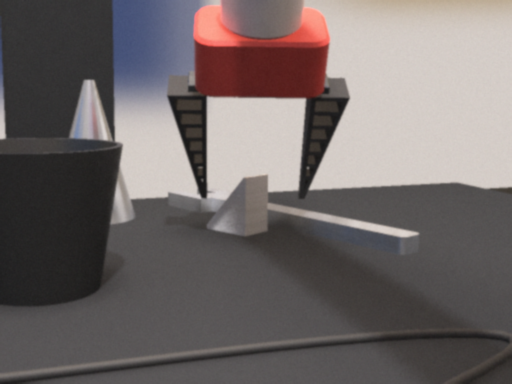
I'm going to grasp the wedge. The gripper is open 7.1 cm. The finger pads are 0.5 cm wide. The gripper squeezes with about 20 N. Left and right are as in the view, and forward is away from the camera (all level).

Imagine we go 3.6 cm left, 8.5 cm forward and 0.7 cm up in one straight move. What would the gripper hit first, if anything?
Nothing
